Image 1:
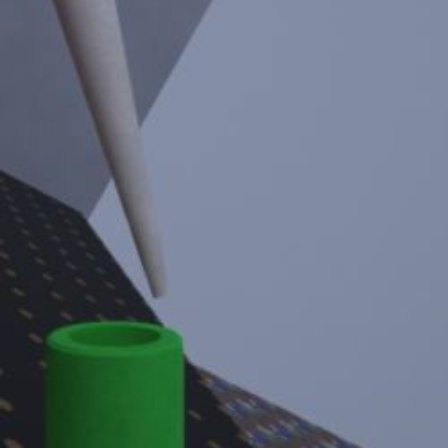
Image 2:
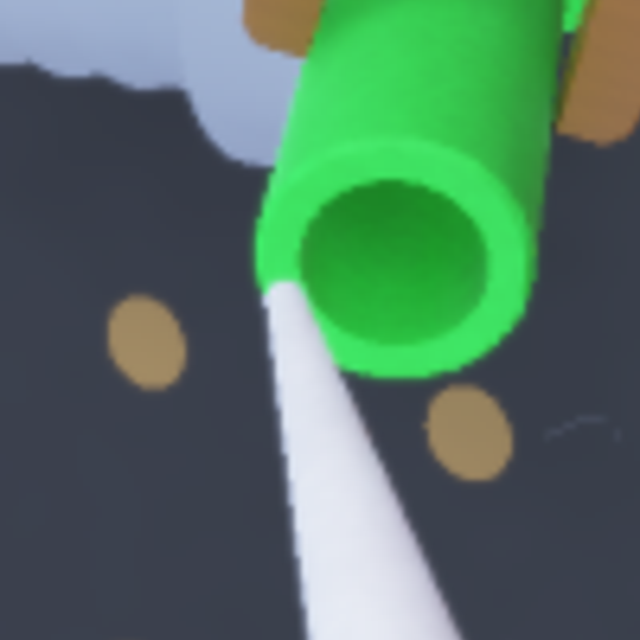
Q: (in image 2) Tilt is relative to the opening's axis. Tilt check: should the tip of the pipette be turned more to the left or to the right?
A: right

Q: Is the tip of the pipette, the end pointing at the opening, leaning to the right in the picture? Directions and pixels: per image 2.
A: No

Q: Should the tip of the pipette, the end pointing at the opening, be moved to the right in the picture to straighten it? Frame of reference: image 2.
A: Yes

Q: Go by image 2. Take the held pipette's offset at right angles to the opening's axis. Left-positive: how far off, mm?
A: 5 mm

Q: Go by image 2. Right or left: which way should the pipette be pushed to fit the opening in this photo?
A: It should be pushed to the right.
